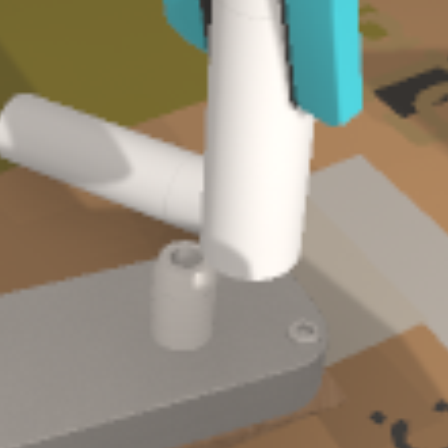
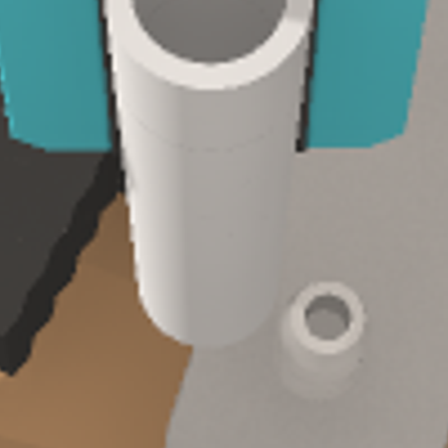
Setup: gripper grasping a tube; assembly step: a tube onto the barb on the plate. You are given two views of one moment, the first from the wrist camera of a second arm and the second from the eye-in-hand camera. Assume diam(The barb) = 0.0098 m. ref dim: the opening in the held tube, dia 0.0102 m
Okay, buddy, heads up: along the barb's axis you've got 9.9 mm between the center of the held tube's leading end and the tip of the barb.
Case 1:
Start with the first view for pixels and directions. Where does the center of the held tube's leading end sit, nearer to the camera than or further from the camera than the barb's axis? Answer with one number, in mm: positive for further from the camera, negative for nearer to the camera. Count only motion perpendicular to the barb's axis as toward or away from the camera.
-9

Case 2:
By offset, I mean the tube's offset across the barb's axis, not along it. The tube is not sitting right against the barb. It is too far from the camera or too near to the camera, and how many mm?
Too near to the camera, by 9 mm.

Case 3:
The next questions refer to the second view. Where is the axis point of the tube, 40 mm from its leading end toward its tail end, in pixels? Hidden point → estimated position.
(209, 56)

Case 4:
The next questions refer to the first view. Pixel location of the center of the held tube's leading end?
(249, 248)

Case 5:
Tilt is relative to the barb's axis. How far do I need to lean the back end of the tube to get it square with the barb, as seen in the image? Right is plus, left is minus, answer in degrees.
2°

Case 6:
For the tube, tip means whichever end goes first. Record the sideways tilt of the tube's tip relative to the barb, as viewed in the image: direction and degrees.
Right, 2°

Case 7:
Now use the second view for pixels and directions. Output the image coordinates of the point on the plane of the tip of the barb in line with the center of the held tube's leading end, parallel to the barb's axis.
(208, 313)

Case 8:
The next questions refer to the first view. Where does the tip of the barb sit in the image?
(186, 257)

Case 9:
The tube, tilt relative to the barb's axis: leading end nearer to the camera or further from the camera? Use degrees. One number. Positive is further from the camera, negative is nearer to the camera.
2

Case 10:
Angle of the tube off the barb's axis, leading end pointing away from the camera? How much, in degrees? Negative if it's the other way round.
2

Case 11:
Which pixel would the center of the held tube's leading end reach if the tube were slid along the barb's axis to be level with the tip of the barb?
(243, 303)

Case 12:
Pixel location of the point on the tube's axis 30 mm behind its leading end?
(264, 61)

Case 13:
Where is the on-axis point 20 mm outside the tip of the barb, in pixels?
(195, 144)

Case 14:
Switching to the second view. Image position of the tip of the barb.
(327, 317)

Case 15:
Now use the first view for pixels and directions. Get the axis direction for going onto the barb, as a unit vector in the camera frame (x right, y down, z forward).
[-0.07, 0.82, 0.57]

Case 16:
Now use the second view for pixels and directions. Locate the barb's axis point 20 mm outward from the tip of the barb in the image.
(346, 245)

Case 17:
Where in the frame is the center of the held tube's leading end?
(208, 280)

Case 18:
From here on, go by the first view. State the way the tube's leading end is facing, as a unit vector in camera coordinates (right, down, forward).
[-0.04, 0.80, 0.60]
